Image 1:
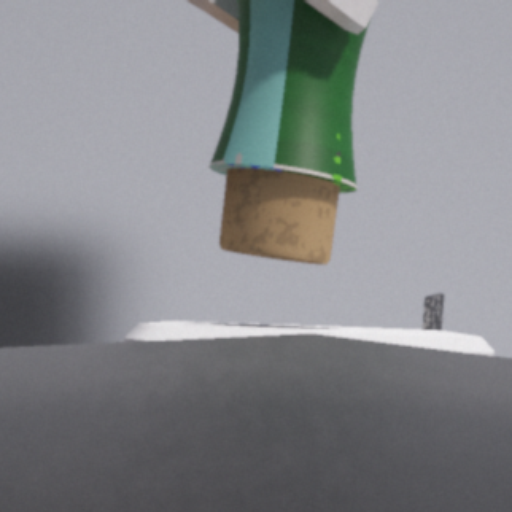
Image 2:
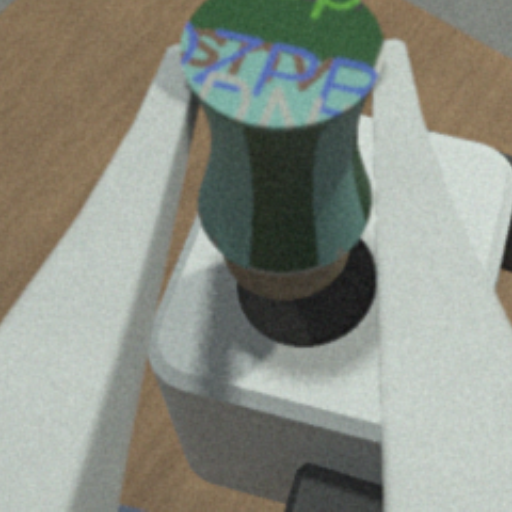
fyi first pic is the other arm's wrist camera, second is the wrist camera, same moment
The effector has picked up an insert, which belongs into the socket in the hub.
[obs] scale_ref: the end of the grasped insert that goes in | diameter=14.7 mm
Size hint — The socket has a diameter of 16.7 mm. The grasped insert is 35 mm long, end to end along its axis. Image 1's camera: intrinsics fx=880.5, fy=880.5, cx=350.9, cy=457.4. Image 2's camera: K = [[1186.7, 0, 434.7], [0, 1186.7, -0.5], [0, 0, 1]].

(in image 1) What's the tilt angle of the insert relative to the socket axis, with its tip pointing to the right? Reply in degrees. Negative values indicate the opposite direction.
-6
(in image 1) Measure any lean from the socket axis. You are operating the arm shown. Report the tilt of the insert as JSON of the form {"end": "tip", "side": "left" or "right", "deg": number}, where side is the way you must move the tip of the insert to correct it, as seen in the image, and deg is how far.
{"end": "tip", "side": "right", "deg": 6}
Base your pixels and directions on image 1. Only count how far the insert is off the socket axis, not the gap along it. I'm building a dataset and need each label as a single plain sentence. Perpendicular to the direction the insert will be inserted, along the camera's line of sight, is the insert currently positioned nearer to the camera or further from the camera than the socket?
It is positioned further from the camera.
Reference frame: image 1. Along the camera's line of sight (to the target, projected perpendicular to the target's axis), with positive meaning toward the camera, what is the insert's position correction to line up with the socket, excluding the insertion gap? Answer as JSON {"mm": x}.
{"mm": 2.1}
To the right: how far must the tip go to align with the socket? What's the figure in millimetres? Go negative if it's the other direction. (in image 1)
0.4
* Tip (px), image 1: (274, 257)
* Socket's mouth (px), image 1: (275, 326)
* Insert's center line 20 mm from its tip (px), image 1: (293, 97)
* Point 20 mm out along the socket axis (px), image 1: (279, 167)
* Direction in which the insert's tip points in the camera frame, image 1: [-0.14, 0.98, 0.17]
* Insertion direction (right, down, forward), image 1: [-0.04, 0.99, 0.16]
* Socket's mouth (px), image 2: (307, 279)
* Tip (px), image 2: (286, 246)
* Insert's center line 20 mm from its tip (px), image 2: (285, 143)
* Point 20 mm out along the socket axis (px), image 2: (300, 200)
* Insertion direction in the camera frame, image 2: [-0.05, 0.62, 0.79]
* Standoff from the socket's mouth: 8.9 mm
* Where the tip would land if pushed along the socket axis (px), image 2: (290, 279)
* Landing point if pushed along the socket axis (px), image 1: (272, 326)
